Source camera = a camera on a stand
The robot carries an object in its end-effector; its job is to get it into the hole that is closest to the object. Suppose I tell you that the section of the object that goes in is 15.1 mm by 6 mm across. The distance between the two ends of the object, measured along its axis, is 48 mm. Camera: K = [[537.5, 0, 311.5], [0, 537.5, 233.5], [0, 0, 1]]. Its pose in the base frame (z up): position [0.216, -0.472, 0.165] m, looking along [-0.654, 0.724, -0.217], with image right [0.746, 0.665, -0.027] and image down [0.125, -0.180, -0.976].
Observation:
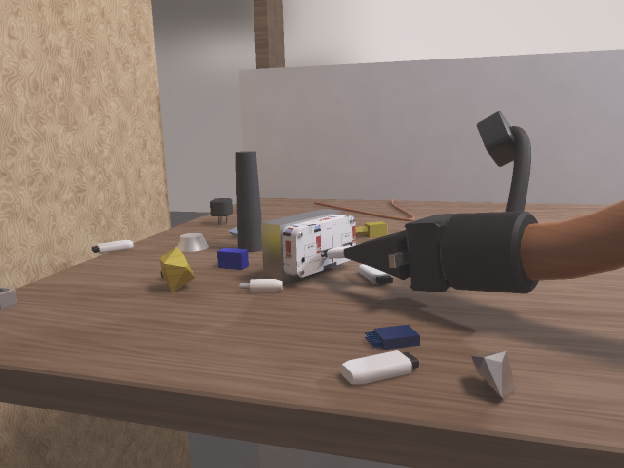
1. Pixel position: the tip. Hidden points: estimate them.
(328, 253)
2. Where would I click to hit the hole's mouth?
(326, 253)
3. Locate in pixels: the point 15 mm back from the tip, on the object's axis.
(339, 252)
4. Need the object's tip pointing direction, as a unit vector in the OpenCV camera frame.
[-0.70, 0.08, 0.71]
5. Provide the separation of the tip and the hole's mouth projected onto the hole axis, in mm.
3.1
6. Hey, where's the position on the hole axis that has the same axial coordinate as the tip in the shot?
(328, 253)
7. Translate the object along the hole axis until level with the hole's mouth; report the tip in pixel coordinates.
(326, 252)
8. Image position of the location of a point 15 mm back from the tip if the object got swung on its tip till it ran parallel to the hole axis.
(340, 255)
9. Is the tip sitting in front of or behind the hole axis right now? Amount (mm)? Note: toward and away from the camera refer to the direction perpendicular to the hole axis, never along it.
0.1 mm in front
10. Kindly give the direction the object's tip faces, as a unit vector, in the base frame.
[-0.98, 0.04, -0.21]
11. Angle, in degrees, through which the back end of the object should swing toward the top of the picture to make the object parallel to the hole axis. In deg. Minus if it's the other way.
-11
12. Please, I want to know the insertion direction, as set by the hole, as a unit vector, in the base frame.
[-1.00, 0.00, 0.00]
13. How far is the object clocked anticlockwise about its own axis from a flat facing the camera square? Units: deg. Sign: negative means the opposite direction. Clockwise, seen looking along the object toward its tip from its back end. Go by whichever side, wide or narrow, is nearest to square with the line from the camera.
+9
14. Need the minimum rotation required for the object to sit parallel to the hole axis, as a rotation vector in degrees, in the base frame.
[0, 12, 2]
